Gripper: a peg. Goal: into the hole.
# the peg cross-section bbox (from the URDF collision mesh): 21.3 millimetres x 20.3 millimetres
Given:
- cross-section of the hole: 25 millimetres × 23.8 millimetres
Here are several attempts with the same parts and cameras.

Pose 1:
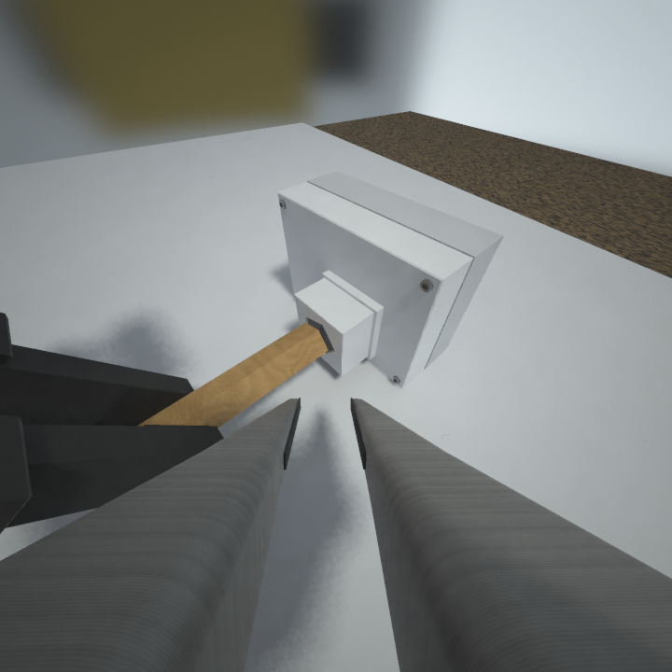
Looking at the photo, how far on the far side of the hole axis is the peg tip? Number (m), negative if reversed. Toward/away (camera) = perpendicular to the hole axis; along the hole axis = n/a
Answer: 0.0000
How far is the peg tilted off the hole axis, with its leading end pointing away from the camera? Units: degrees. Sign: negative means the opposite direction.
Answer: 0
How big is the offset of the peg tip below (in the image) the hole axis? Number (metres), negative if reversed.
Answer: 0.0000
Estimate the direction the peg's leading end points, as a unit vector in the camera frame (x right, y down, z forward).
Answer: [0.74, -0.51, 0.43]

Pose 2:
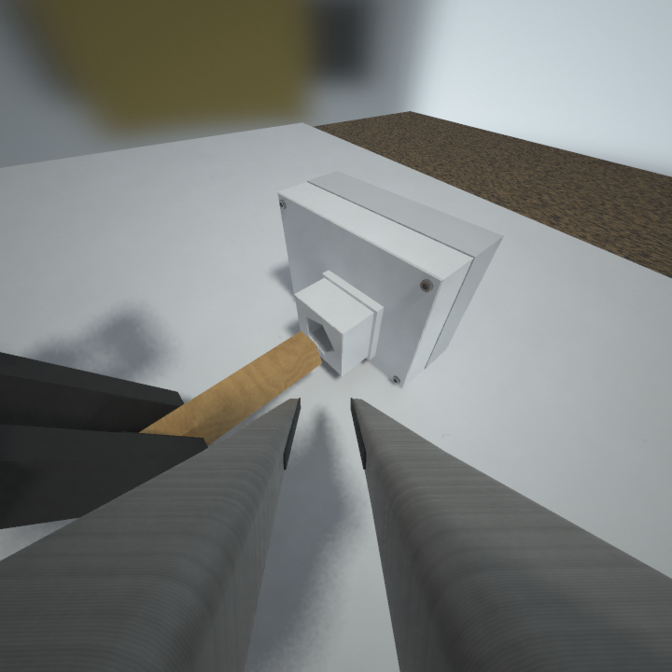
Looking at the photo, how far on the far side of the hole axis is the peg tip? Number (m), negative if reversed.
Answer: -0.0016
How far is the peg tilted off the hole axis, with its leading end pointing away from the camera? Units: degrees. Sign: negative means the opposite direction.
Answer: 0
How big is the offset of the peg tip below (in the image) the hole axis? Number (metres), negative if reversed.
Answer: 0.0025
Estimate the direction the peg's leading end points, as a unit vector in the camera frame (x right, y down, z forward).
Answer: [0.74, -0.51, 0.43]

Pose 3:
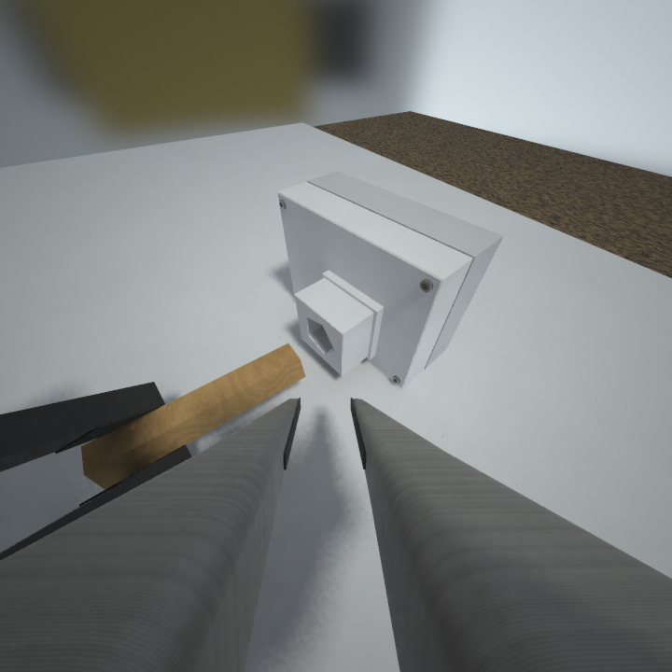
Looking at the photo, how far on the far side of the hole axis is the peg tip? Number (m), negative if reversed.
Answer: 0.0059
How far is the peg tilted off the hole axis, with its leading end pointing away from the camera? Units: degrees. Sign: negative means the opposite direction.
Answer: -4
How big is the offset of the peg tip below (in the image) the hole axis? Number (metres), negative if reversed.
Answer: 0.0039
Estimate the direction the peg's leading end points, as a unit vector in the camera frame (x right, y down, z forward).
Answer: [0.82, -0.43, 0.37]

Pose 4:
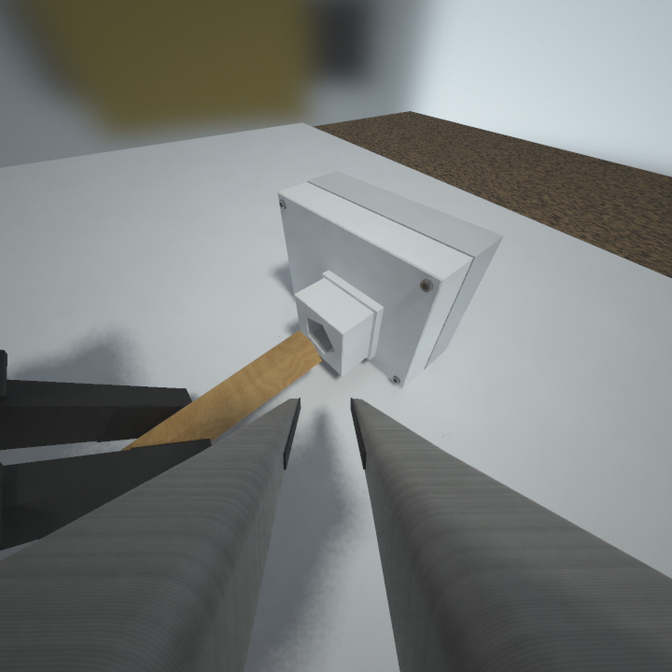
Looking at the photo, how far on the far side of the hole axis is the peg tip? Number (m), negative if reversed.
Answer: -0.0014
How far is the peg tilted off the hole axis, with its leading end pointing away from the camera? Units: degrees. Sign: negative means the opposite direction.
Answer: -10
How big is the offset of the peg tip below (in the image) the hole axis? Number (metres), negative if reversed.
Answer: 0.0020
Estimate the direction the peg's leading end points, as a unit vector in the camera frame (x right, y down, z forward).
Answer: [0.78, -0.56, 0.27]

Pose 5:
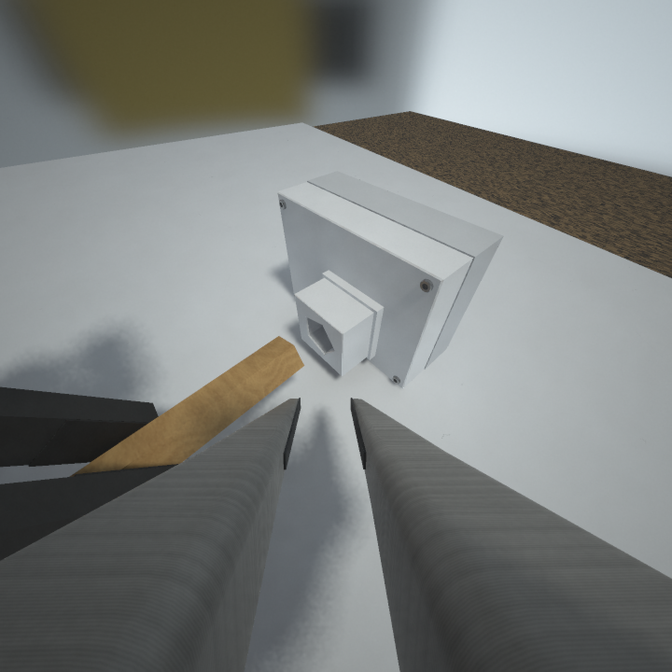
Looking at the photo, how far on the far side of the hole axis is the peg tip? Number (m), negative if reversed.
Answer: -0.0017
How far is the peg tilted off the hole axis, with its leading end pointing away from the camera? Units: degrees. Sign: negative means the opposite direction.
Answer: 4
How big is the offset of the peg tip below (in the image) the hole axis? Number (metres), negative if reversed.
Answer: -0.0012
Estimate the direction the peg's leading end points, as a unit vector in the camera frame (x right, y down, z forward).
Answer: [0.69, -0.53, 0.50]

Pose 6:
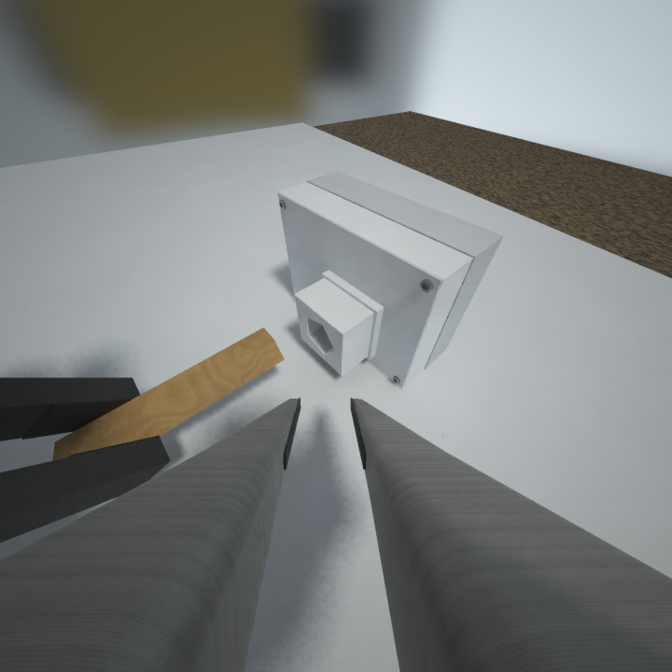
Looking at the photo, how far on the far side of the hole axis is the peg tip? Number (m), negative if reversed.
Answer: 0.0042
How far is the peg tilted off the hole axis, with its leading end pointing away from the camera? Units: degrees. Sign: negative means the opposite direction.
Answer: -6
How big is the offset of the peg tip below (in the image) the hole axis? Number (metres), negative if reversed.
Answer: -0.0098
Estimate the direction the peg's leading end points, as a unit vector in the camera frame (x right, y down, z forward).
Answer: [0.80, -0.50, 0.34]

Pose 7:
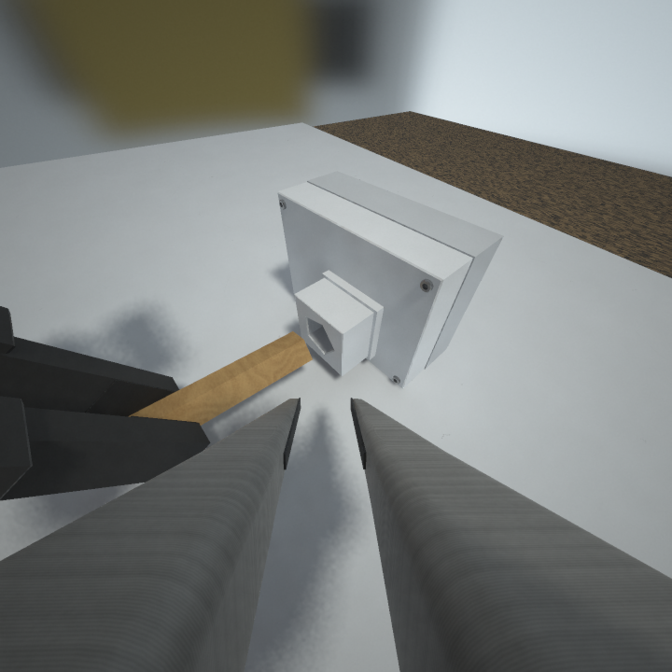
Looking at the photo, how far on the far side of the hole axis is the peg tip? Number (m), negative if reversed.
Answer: 0.0094
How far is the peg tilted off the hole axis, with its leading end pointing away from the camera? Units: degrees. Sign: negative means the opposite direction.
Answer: -2
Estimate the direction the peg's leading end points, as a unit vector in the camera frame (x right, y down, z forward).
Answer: [0.79, -0.45, 0.41]

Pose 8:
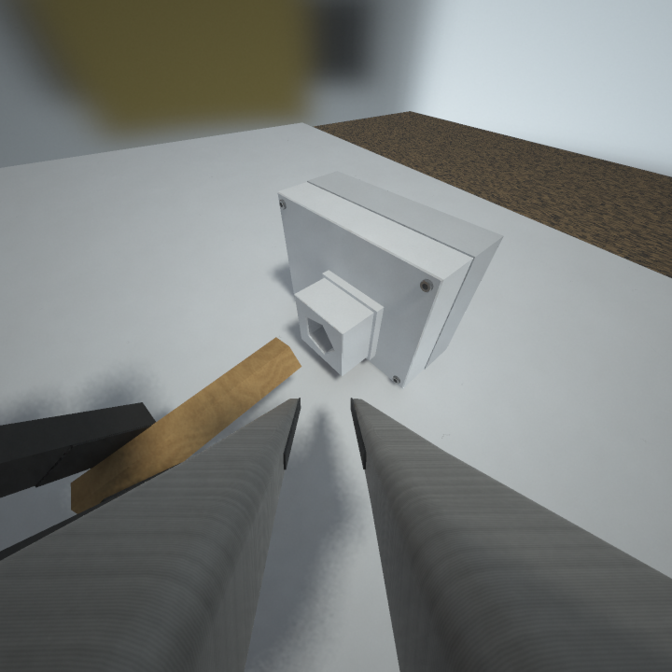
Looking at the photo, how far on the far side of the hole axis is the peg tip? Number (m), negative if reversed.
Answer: -0.0016
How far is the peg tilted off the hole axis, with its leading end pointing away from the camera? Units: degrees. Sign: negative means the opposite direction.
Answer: -2
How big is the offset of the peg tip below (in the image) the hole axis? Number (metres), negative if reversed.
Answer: -0.0014
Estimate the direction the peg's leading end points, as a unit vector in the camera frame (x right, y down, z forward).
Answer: [0.72, -0.57, 0.40]
